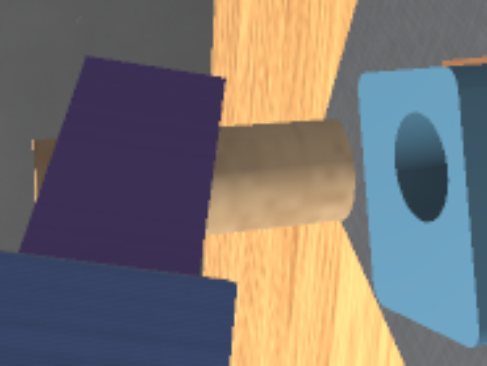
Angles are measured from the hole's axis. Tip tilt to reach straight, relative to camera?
3° away from the camera.
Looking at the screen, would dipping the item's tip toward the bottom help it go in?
No
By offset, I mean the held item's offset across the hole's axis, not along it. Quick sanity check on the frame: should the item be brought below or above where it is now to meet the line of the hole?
Below
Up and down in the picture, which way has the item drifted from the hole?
Up
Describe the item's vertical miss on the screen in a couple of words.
Too far up
